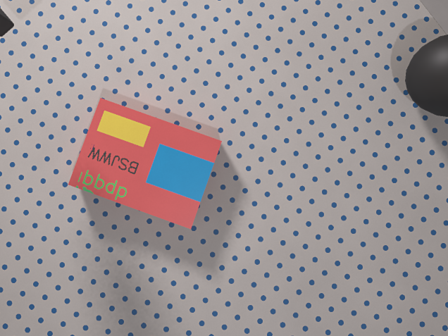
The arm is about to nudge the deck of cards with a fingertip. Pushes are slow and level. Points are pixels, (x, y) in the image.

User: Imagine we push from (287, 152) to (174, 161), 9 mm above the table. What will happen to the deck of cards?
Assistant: It slides along with almost no turn.

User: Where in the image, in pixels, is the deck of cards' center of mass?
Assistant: (147, 162)

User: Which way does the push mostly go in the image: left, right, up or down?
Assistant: left
